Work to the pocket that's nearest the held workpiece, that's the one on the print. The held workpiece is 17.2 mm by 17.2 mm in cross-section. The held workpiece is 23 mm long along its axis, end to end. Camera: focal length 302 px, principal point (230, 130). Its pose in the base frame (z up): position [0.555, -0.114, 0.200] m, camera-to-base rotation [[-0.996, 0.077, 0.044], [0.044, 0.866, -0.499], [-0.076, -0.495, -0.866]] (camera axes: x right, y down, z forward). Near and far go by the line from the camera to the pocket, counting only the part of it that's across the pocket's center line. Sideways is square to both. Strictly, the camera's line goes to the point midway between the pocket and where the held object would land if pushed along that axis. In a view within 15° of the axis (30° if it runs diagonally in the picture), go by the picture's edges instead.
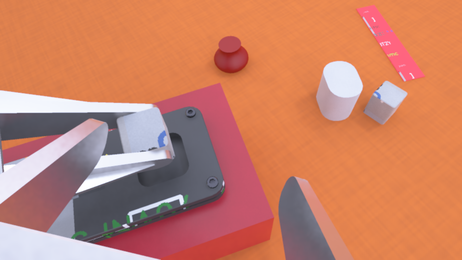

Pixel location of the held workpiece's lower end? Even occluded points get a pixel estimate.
(153, 146)

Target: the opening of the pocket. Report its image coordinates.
(160, 158)

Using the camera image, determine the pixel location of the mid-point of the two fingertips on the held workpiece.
(163, 135)

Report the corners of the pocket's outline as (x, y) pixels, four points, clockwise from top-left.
(132, 145), (179, 129), (191, 172), (140, 189)

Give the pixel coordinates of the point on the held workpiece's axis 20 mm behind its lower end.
(143, 133)

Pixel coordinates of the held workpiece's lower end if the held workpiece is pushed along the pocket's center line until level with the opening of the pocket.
(158, 155)

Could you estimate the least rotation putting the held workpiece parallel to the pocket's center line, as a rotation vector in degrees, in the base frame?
[11, 7, 0]

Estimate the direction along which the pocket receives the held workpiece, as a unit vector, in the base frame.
[0.00, 0.00, -1.00]

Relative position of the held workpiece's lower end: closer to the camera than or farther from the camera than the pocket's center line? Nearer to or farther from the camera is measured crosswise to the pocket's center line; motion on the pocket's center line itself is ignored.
farther

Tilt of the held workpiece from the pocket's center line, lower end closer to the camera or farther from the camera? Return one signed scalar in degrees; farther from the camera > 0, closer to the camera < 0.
13.1

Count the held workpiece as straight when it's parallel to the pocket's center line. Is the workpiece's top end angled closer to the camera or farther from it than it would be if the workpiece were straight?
It's angled closer to the camera.

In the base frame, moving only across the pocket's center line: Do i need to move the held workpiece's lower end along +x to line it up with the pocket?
no

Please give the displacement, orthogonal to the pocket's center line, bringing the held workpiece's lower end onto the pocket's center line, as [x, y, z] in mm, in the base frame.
[-1.1, 1.6, 0.0]
